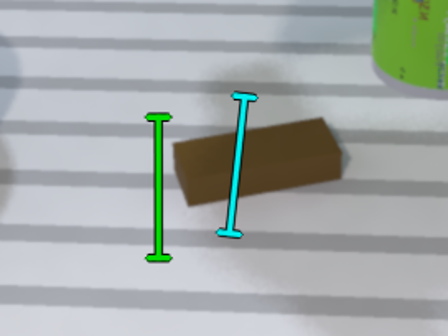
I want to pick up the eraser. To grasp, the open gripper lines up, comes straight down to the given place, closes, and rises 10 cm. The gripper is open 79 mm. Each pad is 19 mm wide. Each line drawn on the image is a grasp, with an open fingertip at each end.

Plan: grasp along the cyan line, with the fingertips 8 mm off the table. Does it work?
Yes.
